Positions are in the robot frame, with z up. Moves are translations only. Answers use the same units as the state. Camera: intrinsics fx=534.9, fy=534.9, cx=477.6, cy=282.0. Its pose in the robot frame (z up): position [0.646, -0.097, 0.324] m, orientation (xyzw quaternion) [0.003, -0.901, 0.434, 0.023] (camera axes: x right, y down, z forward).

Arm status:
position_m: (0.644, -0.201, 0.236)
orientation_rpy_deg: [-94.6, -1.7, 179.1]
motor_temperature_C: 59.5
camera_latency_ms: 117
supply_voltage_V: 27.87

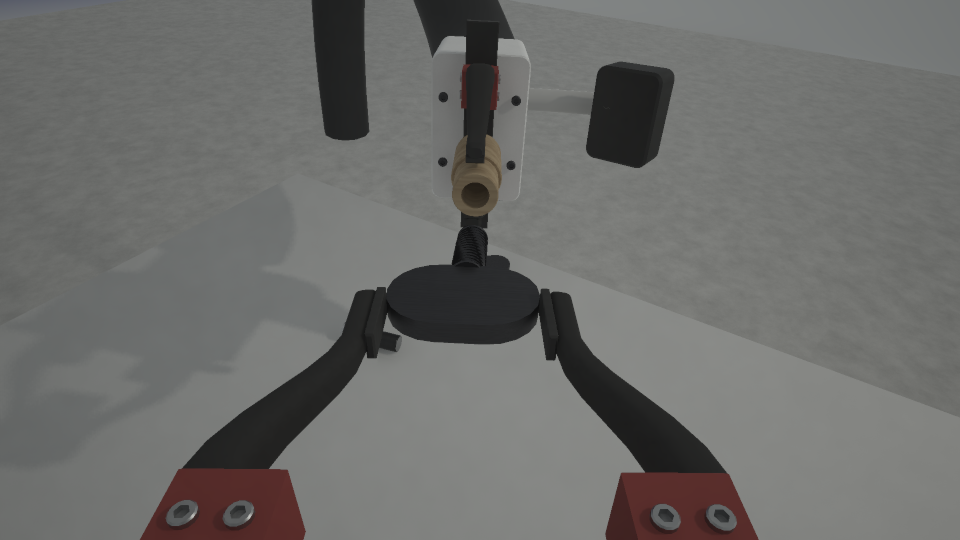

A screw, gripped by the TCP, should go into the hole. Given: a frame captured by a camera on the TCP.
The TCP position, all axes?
(0.644, -0.201, 0.236)

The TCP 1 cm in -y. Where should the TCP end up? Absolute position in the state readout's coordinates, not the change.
(0.644, -0.211, 0.236)

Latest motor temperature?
59.5 C

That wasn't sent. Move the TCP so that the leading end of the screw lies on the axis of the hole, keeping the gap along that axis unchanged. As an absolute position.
(0.644, -0.201, 0.231)
